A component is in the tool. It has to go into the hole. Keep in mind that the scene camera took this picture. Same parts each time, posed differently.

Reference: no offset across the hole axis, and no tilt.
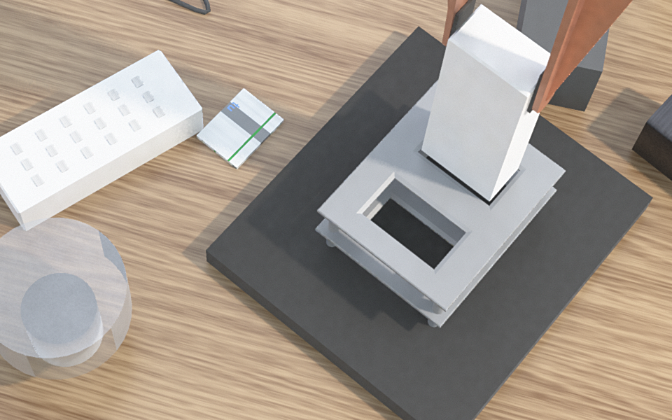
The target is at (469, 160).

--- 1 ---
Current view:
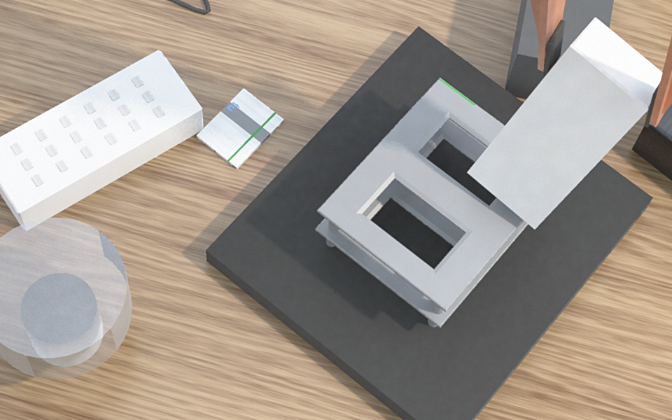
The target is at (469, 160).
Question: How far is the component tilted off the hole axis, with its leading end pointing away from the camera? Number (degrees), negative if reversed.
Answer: -12
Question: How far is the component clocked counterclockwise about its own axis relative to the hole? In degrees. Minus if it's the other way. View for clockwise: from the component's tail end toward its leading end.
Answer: 2

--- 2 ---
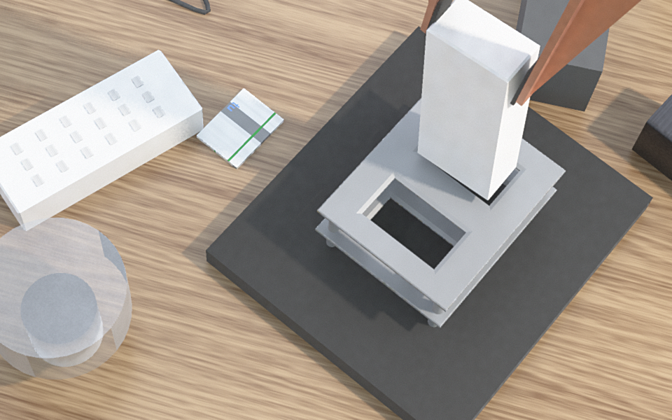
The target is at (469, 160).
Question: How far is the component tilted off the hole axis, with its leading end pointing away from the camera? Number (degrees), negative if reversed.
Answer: -2
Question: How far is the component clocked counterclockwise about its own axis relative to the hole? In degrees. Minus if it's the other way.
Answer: 1

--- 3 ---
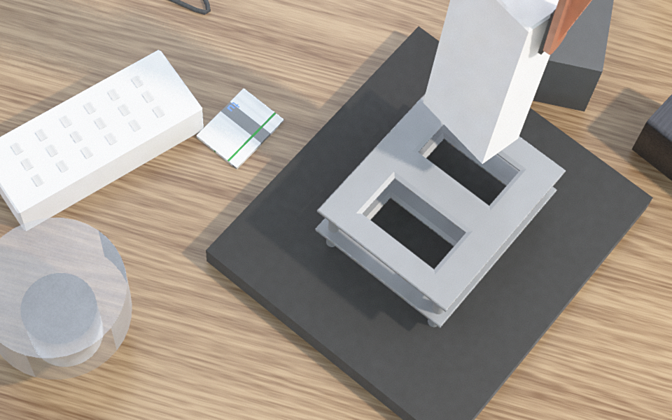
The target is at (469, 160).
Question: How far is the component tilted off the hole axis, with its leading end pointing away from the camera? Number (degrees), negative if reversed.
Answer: -5
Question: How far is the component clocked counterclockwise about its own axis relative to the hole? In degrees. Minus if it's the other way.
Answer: -11

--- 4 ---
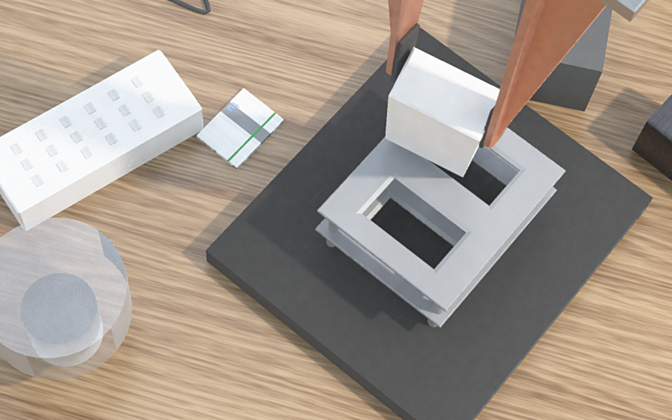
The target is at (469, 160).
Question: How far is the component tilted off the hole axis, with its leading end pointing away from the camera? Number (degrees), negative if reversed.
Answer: 18
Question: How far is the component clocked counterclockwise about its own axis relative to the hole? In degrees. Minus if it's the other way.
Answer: 13

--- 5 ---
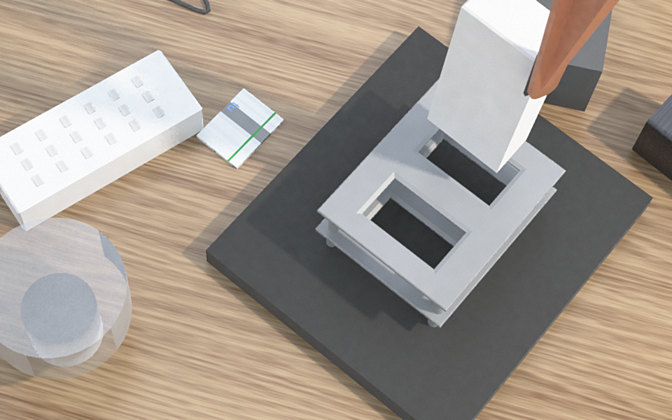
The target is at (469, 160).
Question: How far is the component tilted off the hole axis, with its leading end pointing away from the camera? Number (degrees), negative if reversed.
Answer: 1
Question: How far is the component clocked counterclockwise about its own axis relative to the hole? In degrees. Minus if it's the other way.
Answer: 0

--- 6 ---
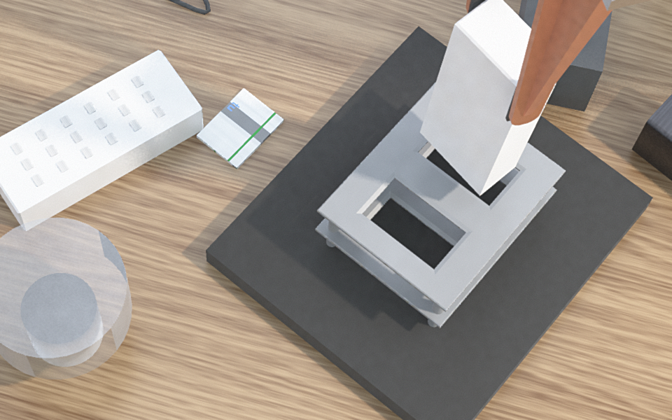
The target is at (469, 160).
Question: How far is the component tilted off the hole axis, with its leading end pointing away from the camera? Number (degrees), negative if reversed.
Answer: 2
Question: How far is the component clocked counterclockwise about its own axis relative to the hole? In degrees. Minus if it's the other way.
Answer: -9

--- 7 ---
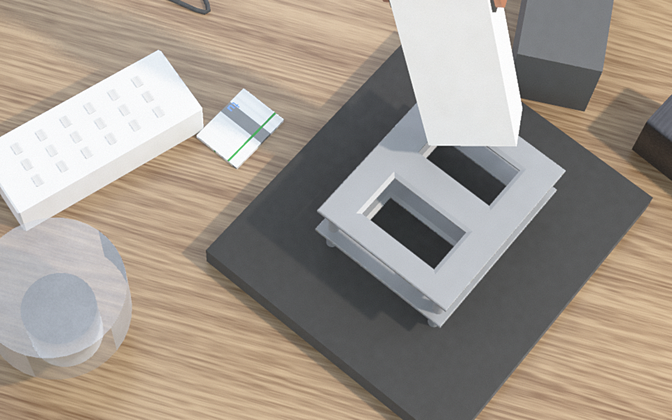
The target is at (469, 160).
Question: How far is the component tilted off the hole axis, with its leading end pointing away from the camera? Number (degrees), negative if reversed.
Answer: -8
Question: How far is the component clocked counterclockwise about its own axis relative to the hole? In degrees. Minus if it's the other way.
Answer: 30
